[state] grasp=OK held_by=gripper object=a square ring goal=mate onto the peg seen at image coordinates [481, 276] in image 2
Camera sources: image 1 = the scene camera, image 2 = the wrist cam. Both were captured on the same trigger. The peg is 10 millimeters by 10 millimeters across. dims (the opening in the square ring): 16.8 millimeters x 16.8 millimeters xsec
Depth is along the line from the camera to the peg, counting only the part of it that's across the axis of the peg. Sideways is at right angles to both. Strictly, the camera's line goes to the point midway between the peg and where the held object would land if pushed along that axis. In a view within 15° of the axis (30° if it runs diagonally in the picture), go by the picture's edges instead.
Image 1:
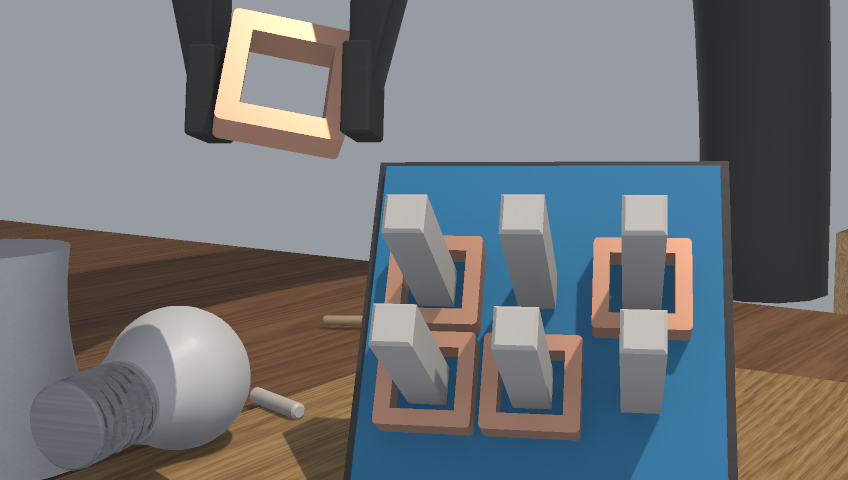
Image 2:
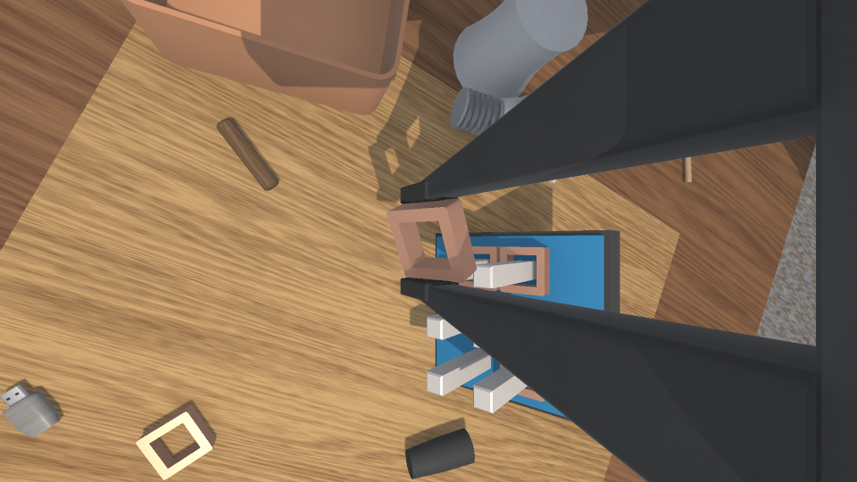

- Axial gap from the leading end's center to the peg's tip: 41.3 mm
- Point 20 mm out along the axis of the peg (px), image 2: (456, 280)
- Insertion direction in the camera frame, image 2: [0.63, 0.00, 0.78]
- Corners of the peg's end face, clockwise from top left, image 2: (473, 266), (490, 267), (490, 286), (473, 285)
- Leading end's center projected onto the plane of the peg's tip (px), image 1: (334, 185)
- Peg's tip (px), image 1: (403, 212)
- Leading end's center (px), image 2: (438, 236)
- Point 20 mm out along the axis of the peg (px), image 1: (386, 172)
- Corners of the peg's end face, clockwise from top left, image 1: (387, 195), (422, 196), (419, 228), (384, 228)
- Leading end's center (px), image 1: (284, 94)
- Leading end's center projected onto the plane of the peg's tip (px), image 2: (495, 237)
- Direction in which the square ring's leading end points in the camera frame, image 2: [0.57, -0.39, 0.72]

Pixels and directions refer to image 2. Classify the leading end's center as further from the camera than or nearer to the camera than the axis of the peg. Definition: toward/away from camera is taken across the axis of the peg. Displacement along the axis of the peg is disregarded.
Nearer

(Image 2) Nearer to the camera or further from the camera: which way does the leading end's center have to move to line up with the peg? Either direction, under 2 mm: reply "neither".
Further

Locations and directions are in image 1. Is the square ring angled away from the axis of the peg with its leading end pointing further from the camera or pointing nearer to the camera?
Further

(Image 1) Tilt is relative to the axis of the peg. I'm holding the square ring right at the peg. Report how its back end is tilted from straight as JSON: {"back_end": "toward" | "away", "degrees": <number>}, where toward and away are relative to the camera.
{"back_end": "toward", "degrees": 12}

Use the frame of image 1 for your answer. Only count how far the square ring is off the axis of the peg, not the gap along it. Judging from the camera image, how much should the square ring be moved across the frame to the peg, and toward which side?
11.8 mm toward the right

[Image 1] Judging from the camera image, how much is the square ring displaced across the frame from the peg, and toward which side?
11.8 mm toward the left
